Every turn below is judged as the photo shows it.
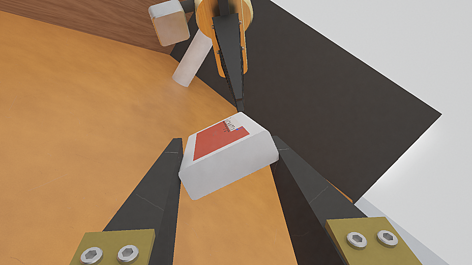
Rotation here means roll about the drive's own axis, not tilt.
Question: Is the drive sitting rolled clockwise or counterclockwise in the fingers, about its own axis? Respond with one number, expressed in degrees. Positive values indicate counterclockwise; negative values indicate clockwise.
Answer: +25
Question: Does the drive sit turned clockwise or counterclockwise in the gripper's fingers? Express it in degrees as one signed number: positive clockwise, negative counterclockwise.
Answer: -25
